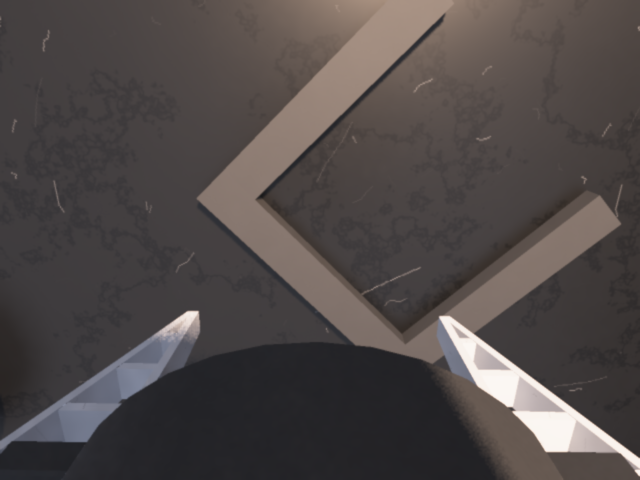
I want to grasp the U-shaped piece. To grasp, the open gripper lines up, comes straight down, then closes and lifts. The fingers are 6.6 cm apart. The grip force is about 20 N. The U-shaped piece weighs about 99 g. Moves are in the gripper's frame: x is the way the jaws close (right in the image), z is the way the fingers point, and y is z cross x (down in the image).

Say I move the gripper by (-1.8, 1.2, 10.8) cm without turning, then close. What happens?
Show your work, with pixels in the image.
Open fingertips: (222, 234) and (347, 236)
Their height above the table: 1.8 cm
Way in: clear.
Between the pads: nothing. They close 0.7 cm short of it.
Answer: The fingers miss it, and close on air.
